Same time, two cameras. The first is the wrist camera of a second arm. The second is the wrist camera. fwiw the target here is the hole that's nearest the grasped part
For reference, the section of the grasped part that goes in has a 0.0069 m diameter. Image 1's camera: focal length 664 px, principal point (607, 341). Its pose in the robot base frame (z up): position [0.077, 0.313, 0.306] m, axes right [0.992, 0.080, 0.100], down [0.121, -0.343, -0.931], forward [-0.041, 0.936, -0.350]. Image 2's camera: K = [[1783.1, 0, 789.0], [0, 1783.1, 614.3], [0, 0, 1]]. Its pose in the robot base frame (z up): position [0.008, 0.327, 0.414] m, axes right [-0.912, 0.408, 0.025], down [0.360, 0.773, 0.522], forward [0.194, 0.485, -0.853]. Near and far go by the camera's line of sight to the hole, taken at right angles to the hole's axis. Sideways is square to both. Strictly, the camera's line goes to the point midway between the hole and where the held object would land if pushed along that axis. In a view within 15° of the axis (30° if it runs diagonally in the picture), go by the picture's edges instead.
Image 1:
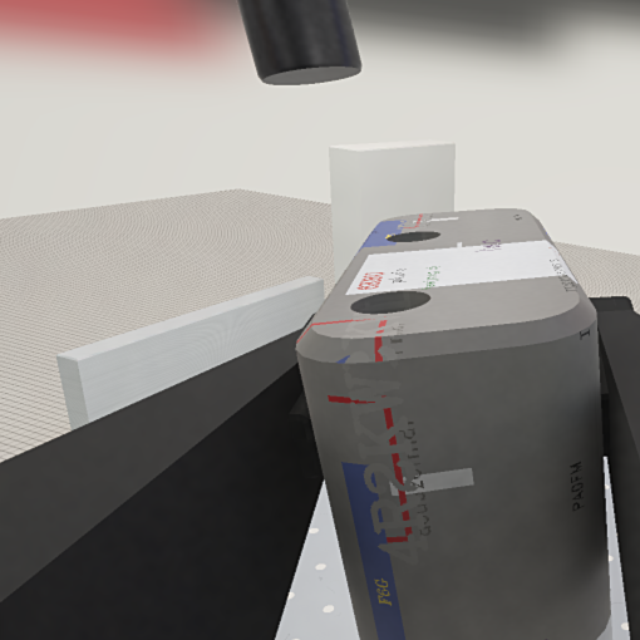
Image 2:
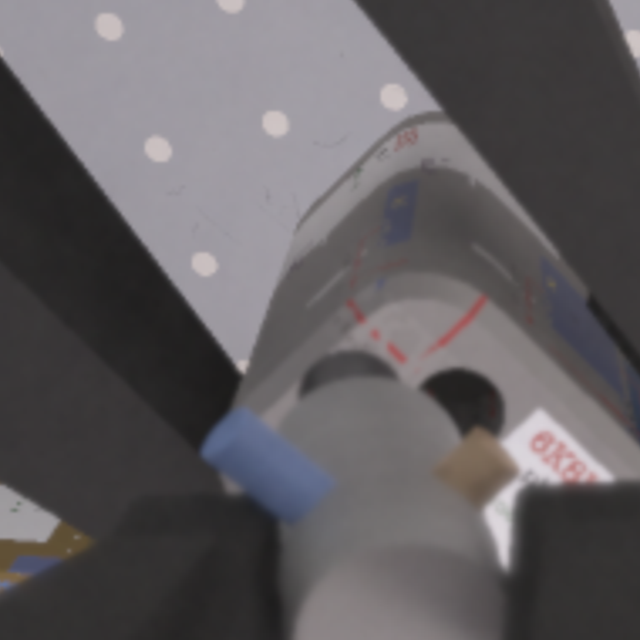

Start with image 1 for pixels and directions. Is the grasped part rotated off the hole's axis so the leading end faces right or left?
Right
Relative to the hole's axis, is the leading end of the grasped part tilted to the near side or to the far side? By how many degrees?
Near side, 7 deg
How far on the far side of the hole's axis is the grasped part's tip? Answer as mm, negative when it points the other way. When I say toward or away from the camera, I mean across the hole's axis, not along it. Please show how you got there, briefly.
Image 1: leading end at (312, 76), hole at (391, 301)
Image 2: leading end at (351, 397), hole at (458, 412)
Let g be the gap along the axis, d the offset away from image 1's camera, and s the offset to the right in image 1
s ≈ -3.0 mm
In image 1 it looks 16.3 mm out along the axis: 0.96 g + 0.27 d + 0.01 s = 16.3
In image 2 it looks -7.0 mm across the axis (right is positive): 0.84 d - 0.55 s = -7.0
Solving: g = 19.9 mm, d = -10.3 mm
Answer: -10.3
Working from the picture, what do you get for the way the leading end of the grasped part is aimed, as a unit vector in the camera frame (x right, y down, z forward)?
[0.16, 0.95, 0.27]
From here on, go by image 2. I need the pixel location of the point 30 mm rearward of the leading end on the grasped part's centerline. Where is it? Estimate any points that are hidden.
(397, 603)
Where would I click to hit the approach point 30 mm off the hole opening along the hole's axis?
(451, 581)
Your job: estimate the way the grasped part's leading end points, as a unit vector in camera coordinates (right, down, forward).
[-0.29, -0.46, 0.84]
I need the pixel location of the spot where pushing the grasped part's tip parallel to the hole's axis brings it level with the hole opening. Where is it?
(369, 305)
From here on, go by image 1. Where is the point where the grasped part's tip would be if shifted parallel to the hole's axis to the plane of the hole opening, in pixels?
(361, 340)
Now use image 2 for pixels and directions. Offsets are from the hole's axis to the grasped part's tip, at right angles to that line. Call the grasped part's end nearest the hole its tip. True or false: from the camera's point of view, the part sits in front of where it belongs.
True
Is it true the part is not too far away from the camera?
Yes
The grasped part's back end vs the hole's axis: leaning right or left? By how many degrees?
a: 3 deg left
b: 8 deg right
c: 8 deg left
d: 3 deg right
b
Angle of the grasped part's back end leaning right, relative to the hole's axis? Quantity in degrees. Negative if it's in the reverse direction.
8
